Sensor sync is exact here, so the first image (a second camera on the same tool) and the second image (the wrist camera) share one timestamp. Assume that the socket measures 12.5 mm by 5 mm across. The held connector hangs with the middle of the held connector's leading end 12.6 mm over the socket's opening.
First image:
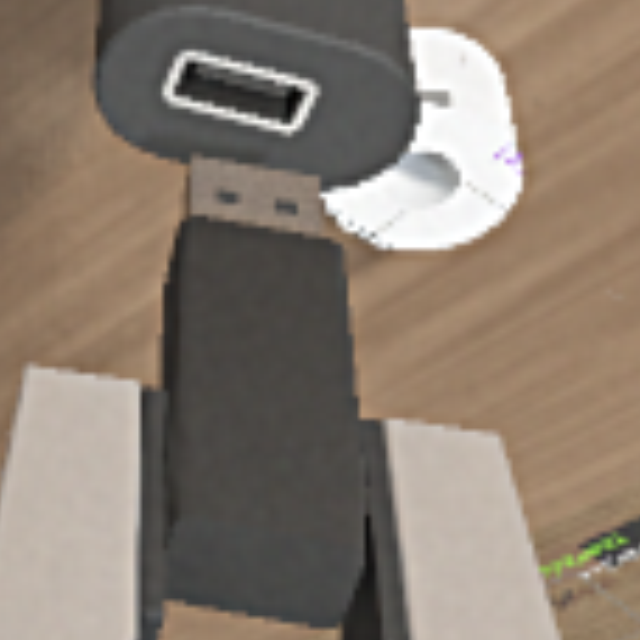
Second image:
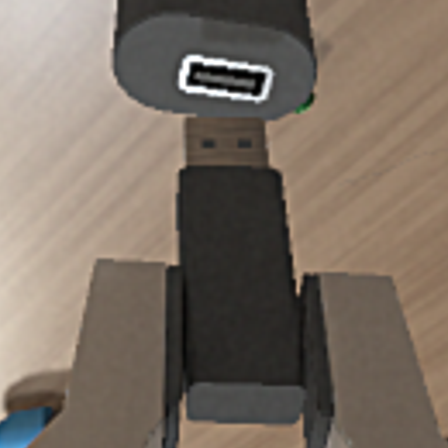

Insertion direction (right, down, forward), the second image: [0.09, -0.59, 0.80]
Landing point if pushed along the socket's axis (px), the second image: [220, 77]
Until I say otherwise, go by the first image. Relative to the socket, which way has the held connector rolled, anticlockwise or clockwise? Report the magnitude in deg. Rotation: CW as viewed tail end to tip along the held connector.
Anticlockwise, 7°
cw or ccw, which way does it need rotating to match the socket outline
cw
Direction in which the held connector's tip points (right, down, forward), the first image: [0.12, -0.54, 0.83]
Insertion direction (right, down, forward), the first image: [0.10, -0.64, 0.76]
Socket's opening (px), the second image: [225, 78]
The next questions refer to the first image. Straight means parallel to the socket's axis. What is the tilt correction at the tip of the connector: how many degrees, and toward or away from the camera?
7° toward the camera
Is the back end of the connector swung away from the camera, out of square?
No
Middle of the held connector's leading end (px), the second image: [222, 126]
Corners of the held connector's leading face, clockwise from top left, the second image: [183, 115], [264, 116], [261, 137], [182, 136]
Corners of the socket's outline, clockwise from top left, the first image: [187, 57], [309, 88], [291, 125], [171, 95]
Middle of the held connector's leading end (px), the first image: [250, 184]
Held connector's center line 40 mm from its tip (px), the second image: [241, 358]
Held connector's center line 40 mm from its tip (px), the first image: [257, 507]
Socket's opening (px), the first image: [239, 92]
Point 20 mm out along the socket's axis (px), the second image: [230, 160]
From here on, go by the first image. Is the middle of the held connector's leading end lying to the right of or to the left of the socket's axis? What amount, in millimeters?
Right, 0.7 mm
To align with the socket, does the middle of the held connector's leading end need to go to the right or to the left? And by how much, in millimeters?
Left, 0.7 mm
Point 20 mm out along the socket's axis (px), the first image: [244, 236]
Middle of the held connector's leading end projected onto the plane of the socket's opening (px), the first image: [247, 95]
